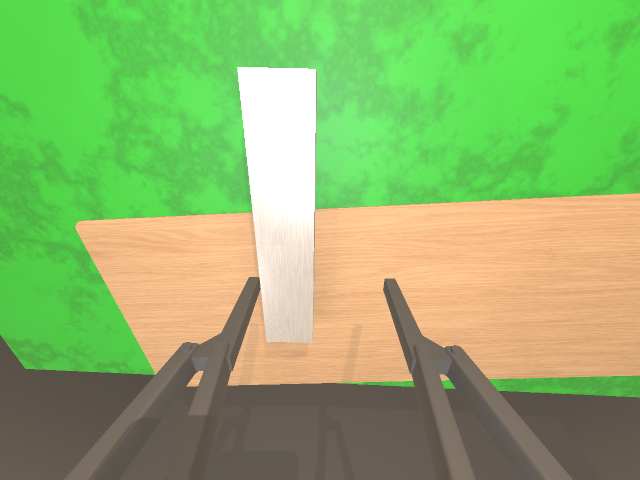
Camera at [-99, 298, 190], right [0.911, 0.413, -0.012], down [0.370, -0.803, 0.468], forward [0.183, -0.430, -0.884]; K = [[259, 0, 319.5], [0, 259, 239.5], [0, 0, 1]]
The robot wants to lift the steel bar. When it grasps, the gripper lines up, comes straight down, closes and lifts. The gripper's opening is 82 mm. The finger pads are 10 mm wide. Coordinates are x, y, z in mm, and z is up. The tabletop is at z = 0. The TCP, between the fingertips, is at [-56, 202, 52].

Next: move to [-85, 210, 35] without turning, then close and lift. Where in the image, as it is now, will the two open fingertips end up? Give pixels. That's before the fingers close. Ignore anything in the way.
[229, 244] and [348, 246]

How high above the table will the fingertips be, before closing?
35 mm

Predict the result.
The fingers miss it, and close on air.

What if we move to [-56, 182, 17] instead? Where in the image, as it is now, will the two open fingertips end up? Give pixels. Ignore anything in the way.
[262, 273] and [362, 274]

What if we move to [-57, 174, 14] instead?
[258, 278] and [356, 279]

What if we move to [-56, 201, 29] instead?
[266, 264] and [377, 266]

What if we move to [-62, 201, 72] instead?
[242, 301] and [381, 303]

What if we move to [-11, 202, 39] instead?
[321, 292] and [432, 293]

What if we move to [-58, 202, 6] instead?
[269, 247] and [369, 248]

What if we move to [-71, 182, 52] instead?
[229, 297] and [349, 298]
